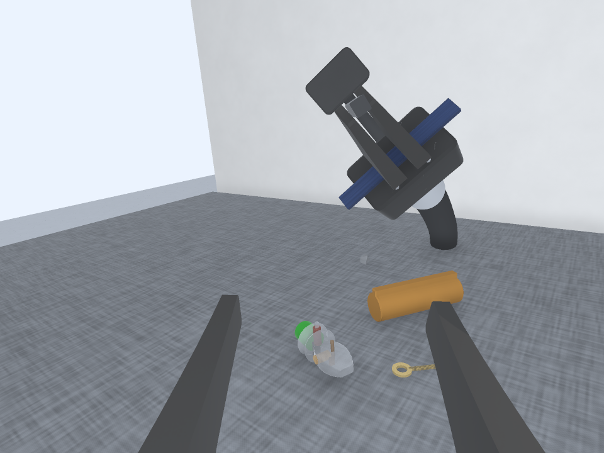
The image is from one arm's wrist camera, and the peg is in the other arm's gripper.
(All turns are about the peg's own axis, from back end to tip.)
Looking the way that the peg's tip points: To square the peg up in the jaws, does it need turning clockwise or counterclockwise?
clockwise
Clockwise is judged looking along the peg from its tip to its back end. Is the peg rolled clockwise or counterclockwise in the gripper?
clockwise
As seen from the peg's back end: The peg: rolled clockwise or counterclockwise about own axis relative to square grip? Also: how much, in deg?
10° counterclockwise
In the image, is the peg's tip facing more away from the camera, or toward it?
toward
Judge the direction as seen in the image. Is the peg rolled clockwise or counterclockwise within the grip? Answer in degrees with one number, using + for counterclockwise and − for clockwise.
-10
